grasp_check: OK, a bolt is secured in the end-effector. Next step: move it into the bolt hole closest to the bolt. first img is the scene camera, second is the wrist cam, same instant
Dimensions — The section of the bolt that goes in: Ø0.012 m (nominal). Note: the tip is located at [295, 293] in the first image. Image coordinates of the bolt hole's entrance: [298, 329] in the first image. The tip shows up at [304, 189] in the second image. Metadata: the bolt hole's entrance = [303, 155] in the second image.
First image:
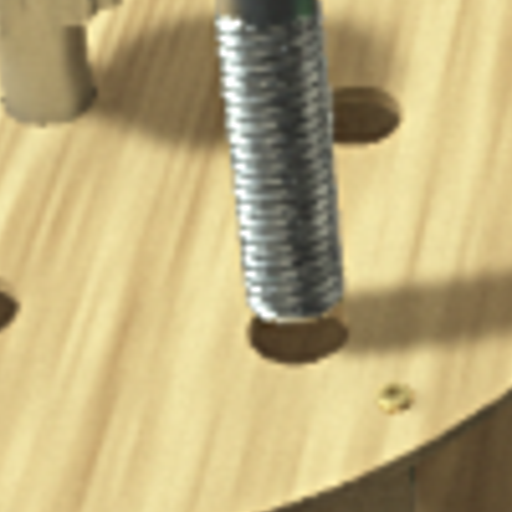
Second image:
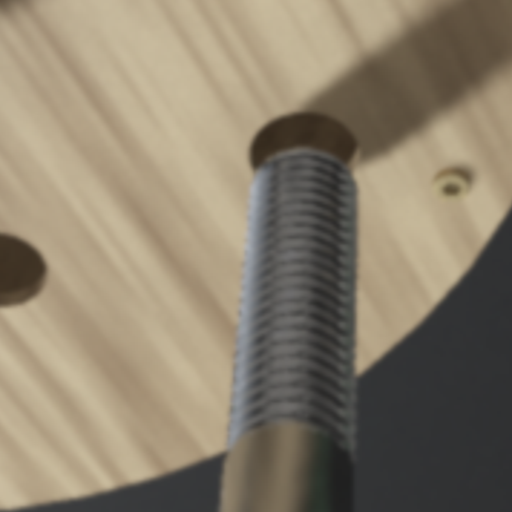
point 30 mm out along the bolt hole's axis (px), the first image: [280, 135]
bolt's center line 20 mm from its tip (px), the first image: [282, 155]
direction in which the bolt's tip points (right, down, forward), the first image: [0.00, 0.82, 0.58]
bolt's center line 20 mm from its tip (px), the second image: [298, 312]
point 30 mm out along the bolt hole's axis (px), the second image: [308, 351]
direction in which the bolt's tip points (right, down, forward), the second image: [0.05, -0.59, 0.80]
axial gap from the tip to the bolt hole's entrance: 5.8 mm
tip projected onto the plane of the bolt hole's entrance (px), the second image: [304, 155]
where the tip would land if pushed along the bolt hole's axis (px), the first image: [298, 329]
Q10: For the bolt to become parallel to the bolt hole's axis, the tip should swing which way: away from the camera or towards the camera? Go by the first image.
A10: away
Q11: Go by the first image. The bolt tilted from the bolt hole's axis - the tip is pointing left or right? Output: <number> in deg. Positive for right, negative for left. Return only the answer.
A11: 0
